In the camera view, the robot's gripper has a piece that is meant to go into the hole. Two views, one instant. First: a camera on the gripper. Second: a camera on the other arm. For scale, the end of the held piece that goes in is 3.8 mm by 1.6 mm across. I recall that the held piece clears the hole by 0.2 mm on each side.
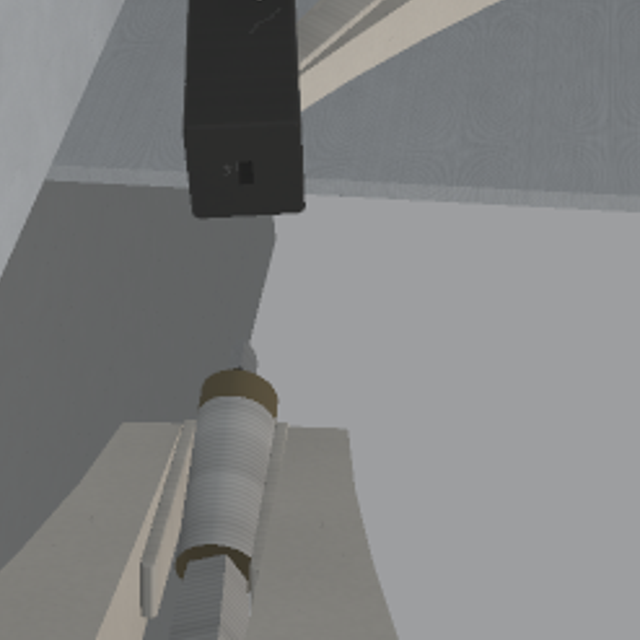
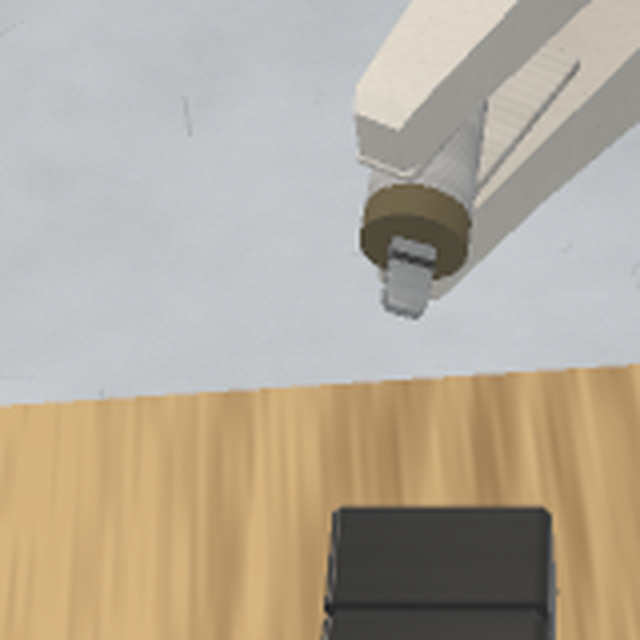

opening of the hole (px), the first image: (245, 173)
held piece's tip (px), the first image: (245, 345)
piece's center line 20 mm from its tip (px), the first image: (227, 496)
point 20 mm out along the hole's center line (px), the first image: (246, 300)
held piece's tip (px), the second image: (403, 312)
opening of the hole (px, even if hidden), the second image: (448, 549)
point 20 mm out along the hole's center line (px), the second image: (461, 335)
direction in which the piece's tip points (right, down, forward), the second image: [-0.05, 0.74, -0.67]
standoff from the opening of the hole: 22.5 mm
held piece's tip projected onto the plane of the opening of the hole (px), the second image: (384, 551)
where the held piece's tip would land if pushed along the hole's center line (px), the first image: (244, 200)
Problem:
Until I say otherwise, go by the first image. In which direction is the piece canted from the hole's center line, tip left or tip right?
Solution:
right
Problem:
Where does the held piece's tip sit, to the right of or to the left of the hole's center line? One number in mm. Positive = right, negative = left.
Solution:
-0.1
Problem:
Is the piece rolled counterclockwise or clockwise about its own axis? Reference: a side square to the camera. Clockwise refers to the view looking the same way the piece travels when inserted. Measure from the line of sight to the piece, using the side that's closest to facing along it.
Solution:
counterclockwise
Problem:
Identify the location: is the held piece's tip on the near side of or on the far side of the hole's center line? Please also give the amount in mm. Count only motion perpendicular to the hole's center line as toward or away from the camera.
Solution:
far side, 5.0 mm
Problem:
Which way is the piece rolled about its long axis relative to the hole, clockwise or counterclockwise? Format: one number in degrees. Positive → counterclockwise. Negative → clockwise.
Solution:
22
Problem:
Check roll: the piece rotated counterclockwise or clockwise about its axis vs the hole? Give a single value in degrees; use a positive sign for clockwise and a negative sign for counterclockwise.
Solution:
-22
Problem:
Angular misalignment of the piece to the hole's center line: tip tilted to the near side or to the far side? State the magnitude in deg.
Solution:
far side, 3 degrees
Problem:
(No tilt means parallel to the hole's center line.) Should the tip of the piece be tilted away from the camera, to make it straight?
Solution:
No
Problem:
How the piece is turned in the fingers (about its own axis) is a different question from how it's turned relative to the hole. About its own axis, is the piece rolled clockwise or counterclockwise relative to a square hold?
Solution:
counterclockwise
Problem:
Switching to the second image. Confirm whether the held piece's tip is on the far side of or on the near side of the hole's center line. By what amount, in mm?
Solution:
far side, 1.0 mm
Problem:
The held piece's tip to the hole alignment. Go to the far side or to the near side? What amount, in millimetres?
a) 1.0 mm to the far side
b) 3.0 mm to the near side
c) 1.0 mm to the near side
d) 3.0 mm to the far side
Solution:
c
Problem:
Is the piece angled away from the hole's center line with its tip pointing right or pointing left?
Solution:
left
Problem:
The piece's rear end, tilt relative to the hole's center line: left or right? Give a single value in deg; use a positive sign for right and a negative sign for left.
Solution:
3
